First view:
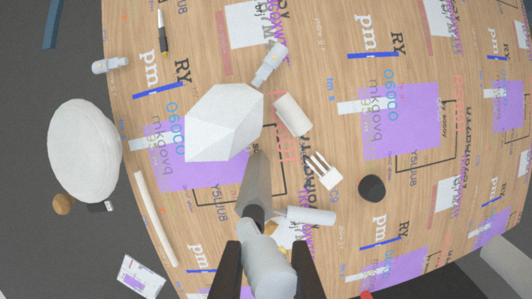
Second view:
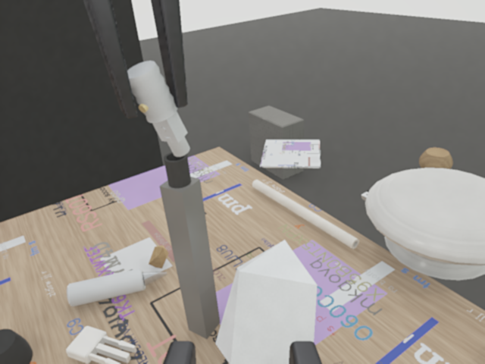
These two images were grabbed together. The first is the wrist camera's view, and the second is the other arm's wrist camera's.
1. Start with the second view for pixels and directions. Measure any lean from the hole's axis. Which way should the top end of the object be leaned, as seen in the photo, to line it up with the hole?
Right
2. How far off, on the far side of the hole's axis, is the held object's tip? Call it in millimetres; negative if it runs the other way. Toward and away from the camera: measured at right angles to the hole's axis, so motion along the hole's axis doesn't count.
-4.2
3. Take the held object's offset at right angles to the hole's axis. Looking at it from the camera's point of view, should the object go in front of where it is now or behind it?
behind
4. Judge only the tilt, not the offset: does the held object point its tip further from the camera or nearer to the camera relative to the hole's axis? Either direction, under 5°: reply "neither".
Further
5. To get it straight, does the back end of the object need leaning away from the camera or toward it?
Away from the camera
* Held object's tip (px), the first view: (245, 224)
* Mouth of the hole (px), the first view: (252, 228)
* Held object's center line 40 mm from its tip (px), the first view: (270, 275)
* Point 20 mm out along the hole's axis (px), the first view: (249, 252)
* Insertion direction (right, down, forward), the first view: [0.00, -0.23, 0.97]
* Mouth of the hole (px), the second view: (175, 156)
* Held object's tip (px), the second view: (182, 151)
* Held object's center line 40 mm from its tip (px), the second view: (147, 84)
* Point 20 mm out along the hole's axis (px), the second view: (169, 121)
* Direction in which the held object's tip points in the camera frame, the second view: [0.30, 0.71, 0.63]
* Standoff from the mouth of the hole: 4.5 mm
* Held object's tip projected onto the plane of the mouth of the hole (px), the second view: (183, 158)
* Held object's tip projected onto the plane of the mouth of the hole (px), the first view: (246, 220)
